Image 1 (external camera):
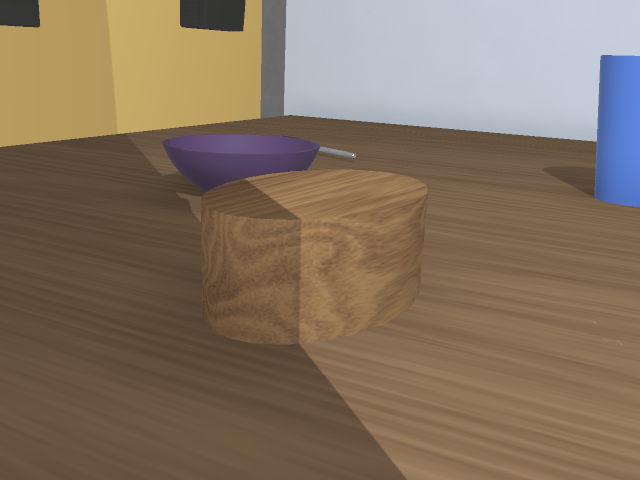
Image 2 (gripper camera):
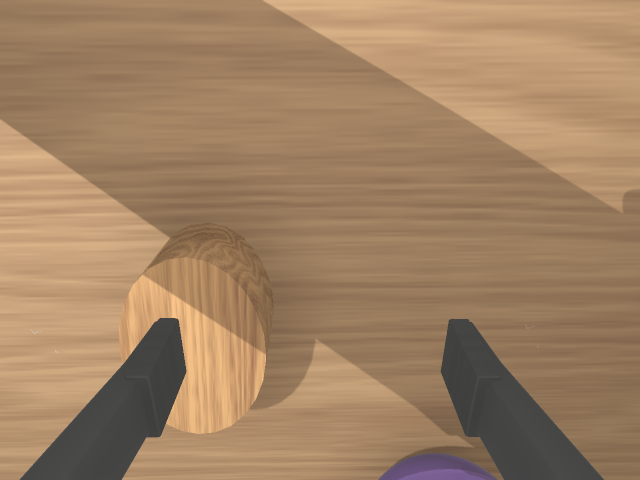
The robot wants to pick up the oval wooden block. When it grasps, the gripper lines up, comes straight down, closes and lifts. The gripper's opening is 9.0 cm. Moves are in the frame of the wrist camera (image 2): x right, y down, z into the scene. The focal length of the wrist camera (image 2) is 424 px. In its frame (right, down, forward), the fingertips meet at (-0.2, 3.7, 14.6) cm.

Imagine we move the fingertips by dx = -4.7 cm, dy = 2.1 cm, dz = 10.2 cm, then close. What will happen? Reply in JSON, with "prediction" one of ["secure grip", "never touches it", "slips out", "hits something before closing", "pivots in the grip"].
{"prediction": "hits something before closing"}

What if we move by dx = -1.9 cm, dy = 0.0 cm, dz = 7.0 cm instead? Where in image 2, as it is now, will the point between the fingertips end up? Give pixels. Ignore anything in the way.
(279, 311)

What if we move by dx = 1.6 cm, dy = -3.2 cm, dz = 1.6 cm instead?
(355, 251)

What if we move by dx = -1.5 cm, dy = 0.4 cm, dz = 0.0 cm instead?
(269, 358)

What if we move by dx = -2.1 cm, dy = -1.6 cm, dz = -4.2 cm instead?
(227, 323)
